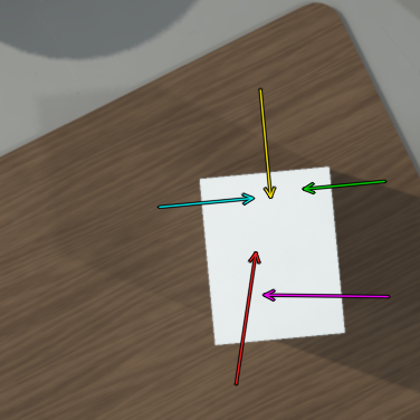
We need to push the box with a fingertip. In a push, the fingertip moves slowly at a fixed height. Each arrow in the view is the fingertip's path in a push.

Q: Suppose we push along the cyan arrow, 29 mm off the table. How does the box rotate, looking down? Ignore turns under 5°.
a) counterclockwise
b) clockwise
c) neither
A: b
